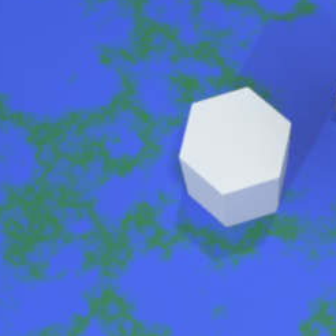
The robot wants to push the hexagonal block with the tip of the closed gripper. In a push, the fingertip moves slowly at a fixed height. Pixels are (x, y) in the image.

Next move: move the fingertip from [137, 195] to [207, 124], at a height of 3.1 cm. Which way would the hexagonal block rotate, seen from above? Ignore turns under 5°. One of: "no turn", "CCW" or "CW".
CW
